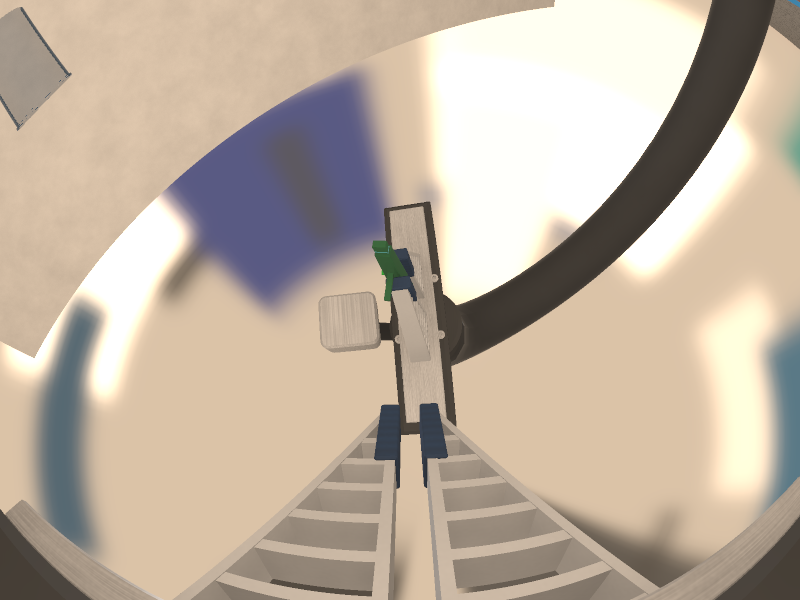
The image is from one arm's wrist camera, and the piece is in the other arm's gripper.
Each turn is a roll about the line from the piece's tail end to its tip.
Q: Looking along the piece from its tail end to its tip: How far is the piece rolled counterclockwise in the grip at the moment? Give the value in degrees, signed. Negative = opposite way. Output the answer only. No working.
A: 12.0
